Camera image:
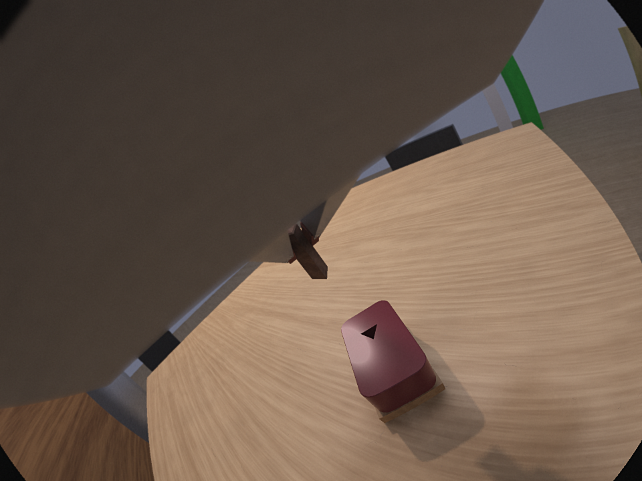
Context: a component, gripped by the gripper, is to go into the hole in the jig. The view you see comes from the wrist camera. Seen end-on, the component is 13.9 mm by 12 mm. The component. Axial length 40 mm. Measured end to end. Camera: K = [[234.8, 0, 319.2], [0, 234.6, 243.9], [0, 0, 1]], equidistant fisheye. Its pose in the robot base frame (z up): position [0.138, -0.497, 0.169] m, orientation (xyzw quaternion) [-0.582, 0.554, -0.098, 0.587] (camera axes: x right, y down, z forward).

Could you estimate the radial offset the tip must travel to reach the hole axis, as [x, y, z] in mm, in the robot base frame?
[1.8, -3.8, 0.0]

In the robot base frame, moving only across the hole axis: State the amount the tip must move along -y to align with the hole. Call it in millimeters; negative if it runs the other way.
4

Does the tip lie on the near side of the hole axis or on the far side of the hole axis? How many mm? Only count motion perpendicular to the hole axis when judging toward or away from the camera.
Far side, 1 mm

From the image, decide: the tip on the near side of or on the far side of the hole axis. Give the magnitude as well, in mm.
Far side, 1 mm

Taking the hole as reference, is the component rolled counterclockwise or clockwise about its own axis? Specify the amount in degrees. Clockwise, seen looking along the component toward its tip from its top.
Counterclockwise, 15 degrees

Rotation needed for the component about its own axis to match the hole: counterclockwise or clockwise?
Clockwise

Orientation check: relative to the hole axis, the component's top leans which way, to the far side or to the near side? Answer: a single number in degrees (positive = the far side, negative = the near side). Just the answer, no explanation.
-7

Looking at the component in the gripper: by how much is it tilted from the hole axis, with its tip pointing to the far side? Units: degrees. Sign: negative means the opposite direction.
7

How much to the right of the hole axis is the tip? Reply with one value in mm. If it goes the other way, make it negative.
-4
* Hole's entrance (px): (370, 332)
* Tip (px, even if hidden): (322, 275)
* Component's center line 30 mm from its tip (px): (297, 242)
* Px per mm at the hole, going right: 1.3
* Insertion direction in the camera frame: [0.54, 0.79, 0.29]
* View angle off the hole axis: 48 degrees
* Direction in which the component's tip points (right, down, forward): [0.52, 0.75, 0.41]
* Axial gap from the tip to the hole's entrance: 65 mm
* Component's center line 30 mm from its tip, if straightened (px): (297, 240)
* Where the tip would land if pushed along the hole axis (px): (365, 334)
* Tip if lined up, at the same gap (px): (328, 272)
